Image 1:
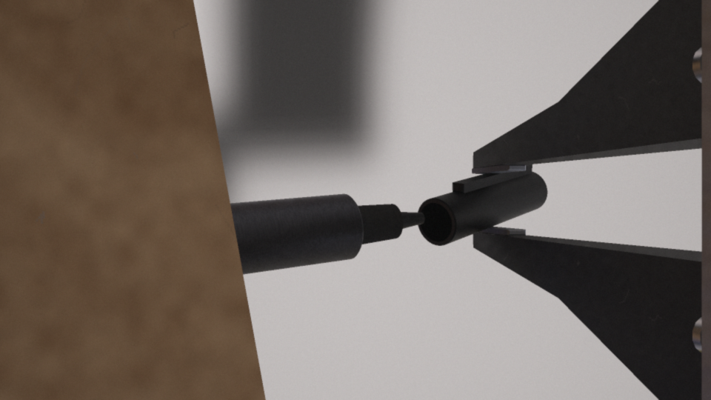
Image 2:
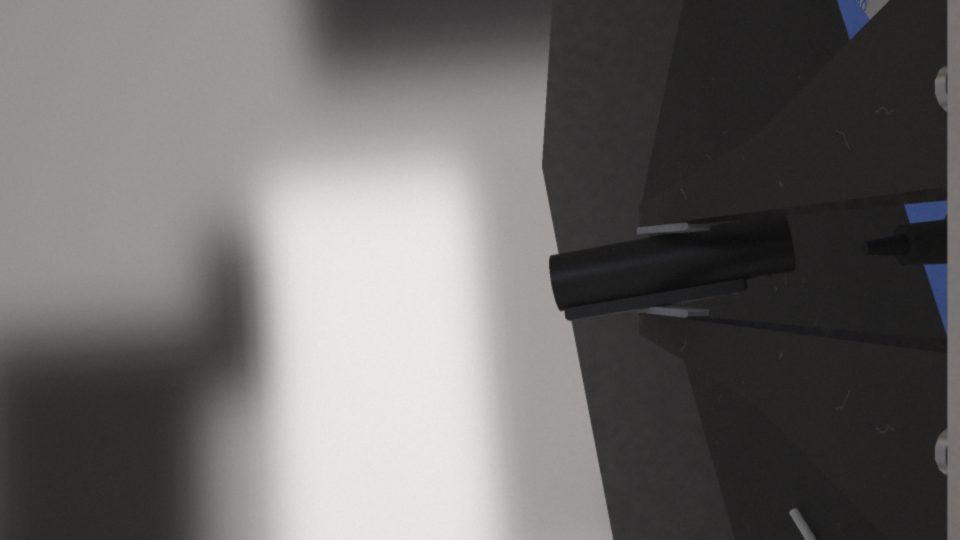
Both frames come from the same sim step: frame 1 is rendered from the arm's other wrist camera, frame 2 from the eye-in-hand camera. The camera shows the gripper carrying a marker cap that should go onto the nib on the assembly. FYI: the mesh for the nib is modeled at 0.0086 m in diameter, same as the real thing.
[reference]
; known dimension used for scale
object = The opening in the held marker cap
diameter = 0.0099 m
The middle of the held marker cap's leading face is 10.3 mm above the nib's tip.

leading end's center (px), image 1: (435, 222)
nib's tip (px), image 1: (421, 218)
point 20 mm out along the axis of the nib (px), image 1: (489, 210)
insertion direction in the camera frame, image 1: [-0.88, 0.08, -0.47]
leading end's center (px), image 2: (789, 241)
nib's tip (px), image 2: (864, 247)
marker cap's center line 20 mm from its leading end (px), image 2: (686, 260)
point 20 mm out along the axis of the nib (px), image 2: (759, 256)
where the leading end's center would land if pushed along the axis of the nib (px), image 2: (840, 237)
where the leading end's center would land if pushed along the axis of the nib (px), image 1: (400, 226)
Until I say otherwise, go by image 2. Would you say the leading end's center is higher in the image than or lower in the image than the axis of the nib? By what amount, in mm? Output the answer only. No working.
2 mm higher
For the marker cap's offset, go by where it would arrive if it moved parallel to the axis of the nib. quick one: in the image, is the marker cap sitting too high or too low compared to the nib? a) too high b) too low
a
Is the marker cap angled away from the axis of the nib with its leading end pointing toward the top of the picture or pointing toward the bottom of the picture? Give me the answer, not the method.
up
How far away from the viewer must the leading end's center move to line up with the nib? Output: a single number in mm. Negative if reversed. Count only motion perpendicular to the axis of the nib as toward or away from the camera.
-9
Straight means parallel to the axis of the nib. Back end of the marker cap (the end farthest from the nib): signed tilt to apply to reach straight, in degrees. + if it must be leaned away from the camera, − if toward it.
-17°
